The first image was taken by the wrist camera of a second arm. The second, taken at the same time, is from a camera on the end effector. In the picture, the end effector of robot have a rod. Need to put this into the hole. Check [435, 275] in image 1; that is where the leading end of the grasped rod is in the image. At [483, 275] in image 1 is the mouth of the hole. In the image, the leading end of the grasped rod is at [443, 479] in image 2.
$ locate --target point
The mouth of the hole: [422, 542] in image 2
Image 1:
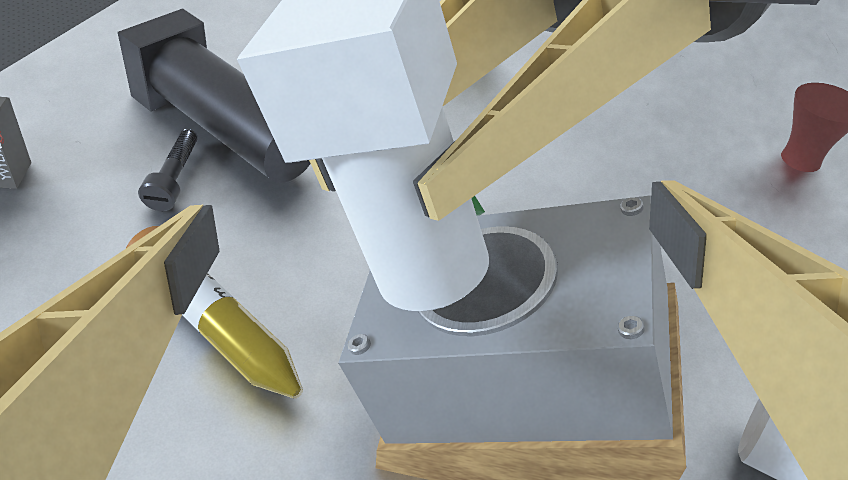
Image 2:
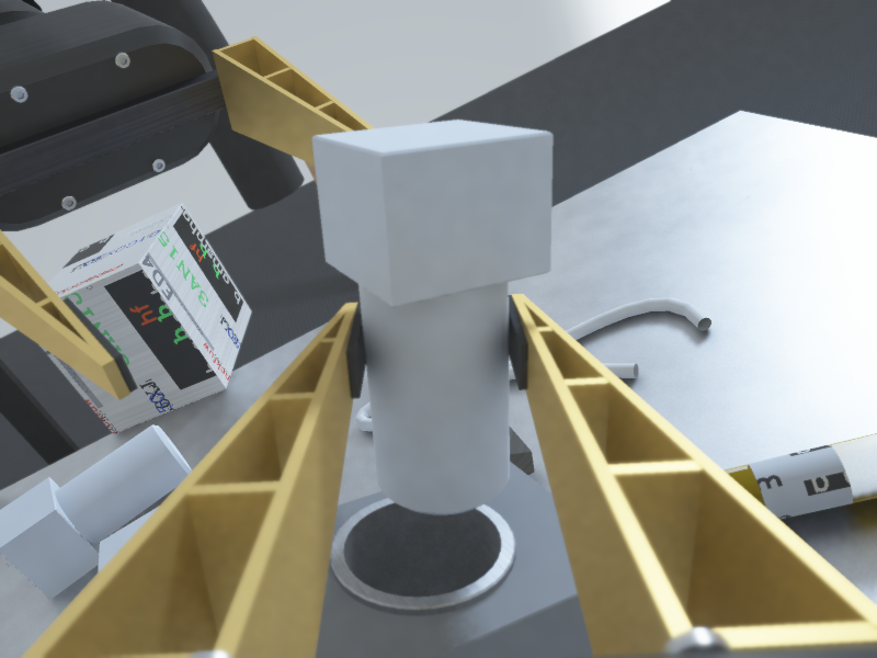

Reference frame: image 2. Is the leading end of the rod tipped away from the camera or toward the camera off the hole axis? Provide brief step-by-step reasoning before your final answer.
If it were straight, the rod would be seen about 58° from end-on
It's seen about 56° from end-on
Its tail end leans 58 - 56 = 2° toward the camera, so its leading end points away from the camera
=> Away
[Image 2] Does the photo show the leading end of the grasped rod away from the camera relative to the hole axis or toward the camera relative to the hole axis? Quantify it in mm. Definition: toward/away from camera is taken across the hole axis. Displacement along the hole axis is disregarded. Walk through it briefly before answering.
Image 2: leading end at [443, 479], hole at [422, 542]
Image 1: leading end at [435, 275], hole at [483, 275]
Let g be the gap along the axis, d the offset away from image 2's camera, and s the offset to the right in image 2
s ≈ 5.8 mm
In image 2 it looks 14.3 mm out along the axis: 0.8 g + 0.6 d - 0.01 s = 14.3
In image 1 it looks 4.6 mm out along the axis: 0.75 g - 0.44 d + 0.49 s = 4.6
Solving: g = 9.2 mm, d = 11.7 mm
=> Away, 11.7 mm
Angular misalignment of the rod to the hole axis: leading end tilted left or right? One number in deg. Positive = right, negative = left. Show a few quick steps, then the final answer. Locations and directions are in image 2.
Leading end at [443, 479]
50 mm back along its center line: [433, 282]
If it were straight, that would be at [434, 279]
The difference has a component of 0.9 px left
At about 4.64 px/mm, that's 0.9 / 4.64 = 0.2 mm
Its tail end leans asin(0.2 / 50) = 0° that way
=> 0
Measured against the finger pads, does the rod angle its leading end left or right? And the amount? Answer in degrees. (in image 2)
0°
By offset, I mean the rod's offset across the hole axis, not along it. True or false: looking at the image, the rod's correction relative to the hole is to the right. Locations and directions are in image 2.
False
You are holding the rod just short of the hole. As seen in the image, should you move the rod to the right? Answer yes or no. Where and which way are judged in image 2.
No
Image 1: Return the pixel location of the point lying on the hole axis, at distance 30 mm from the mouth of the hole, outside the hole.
[453, 195]
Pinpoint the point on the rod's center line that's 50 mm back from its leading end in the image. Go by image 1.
[379, 123]
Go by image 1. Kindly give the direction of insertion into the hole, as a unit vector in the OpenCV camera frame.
[0.31, 0.73, 0.61]
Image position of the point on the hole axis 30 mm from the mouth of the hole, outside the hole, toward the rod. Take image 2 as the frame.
[415, 426]
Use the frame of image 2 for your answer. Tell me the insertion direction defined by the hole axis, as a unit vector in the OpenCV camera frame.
[0.05, 0.94, 0.35]
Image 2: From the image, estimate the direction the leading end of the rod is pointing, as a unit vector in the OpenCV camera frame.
[0.05, 0.92, 0.39]
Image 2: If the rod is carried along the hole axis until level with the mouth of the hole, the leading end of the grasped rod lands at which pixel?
[445, 511]
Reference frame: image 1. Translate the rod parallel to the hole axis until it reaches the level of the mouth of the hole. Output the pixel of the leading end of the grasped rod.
[444, 297]
